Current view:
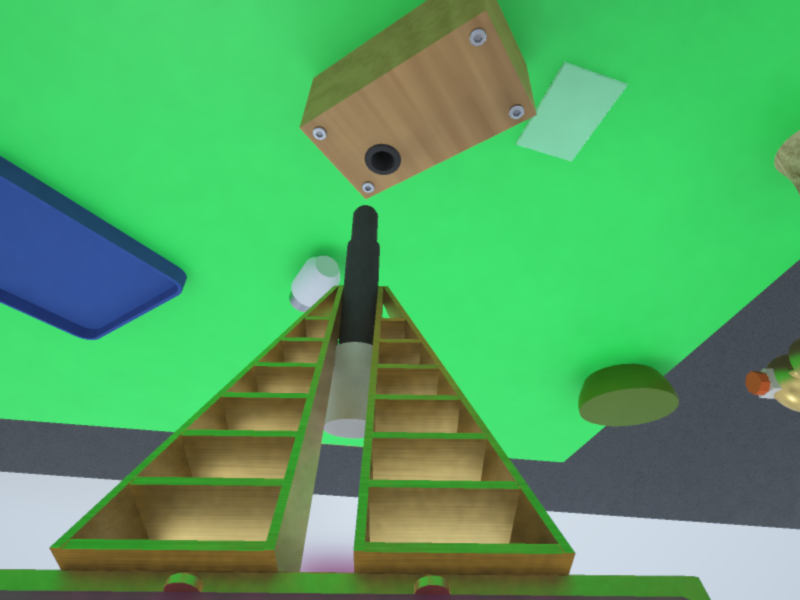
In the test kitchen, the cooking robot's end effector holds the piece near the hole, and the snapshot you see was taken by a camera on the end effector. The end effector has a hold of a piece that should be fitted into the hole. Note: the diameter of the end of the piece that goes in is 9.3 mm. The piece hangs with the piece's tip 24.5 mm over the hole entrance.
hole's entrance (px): (382, 161)
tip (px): (365, 212)
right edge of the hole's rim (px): (394, 162)
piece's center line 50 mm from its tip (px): (358, 328)
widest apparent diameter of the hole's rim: 24 px
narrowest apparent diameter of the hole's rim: 20 px
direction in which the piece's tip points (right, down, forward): [0.01, -0.83, 0.56]
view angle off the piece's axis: 46°
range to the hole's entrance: 19.9 cm
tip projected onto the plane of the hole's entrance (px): (371, 169)
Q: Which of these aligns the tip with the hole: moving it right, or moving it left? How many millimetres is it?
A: right, 4.2 mm
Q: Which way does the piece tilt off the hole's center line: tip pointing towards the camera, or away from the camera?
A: towards
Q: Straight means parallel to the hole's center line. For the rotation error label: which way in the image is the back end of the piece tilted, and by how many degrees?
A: Right, 2°
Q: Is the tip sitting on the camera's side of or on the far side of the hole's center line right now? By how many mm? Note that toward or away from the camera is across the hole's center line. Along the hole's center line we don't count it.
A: far side, 4.8 mm
